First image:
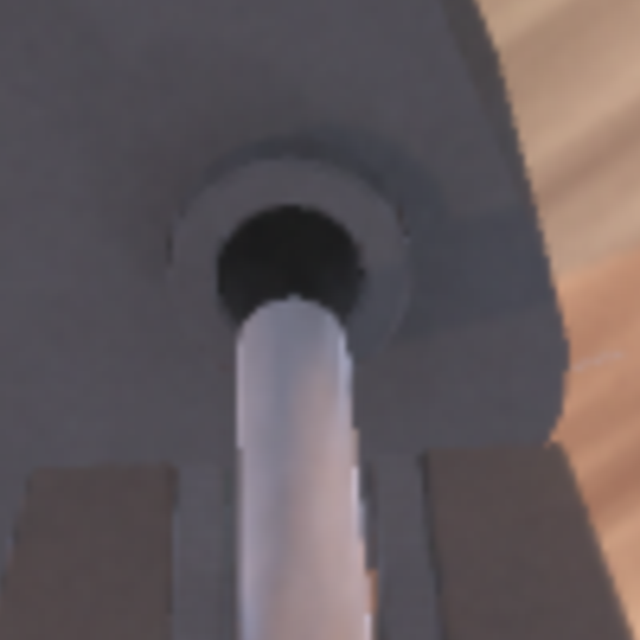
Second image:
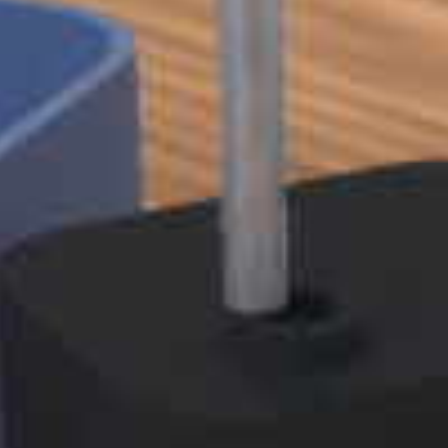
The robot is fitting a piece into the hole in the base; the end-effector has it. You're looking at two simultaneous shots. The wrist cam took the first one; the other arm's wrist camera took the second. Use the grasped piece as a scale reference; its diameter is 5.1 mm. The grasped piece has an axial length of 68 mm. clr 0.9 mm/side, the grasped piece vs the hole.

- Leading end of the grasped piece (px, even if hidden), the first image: [291, 346]
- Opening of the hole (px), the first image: [290, 277]
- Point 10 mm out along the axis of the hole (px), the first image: [294, 352]
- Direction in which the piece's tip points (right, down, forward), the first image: [-0.03, -0.32, 0.95]
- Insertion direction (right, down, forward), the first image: [-0.03, -0.32, 0.95]
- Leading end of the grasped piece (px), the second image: [255, 305]
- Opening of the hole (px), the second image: [296, 304]
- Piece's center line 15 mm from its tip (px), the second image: [252, 129]
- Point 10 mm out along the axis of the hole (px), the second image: [295, 189]
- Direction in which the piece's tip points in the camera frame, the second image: [-0.02, 0.86, 0.50]
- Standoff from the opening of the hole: 0 mm
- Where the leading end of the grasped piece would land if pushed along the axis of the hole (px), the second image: [255, 306]
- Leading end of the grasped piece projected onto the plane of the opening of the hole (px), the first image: [291, 345]
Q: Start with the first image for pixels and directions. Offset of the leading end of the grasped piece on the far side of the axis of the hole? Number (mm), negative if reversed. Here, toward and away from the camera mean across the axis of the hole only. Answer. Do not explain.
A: 3
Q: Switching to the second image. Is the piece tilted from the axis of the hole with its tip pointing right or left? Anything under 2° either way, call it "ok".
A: ok
